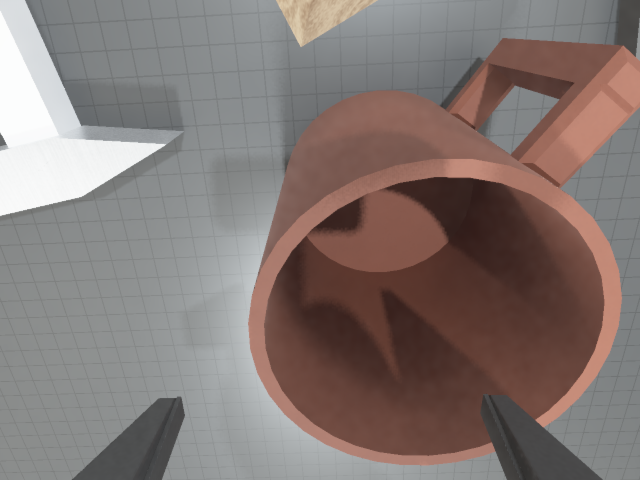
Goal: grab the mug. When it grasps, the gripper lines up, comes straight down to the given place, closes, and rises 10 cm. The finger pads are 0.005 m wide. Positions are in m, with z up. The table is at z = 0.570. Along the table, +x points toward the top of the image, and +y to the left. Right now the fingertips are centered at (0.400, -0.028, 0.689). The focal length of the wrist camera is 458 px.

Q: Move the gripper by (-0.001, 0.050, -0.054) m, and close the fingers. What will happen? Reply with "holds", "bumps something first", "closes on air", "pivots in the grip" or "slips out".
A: bumps something first

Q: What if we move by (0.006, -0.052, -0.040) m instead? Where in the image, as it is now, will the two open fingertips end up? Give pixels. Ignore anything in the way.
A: (420, 277) and (637, 274)

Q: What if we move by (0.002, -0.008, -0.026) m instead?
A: (245, 317) and (482, 314)

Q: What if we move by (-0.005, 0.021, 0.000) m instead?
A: (78, 426) and (366, 423)

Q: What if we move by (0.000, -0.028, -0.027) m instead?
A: (330, 323) and (564, 320)

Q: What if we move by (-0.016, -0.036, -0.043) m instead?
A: (358, 338) and (554, 335)

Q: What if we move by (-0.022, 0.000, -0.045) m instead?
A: (235, 348) and (423, 346)

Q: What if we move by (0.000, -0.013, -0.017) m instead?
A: (261, 348) and (514, 346)
